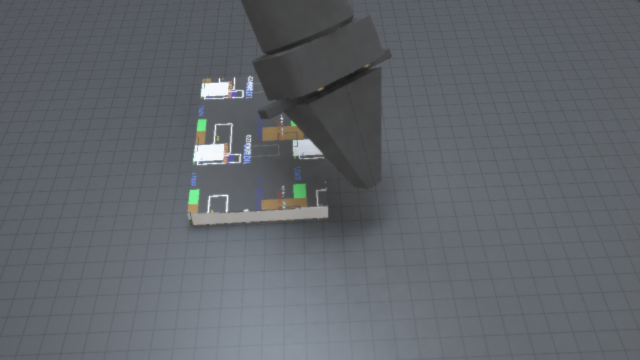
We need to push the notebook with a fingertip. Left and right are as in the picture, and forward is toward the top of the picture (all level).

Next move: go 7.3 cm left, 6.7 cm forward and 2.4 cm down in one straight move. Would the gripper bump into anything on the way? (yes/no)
yes
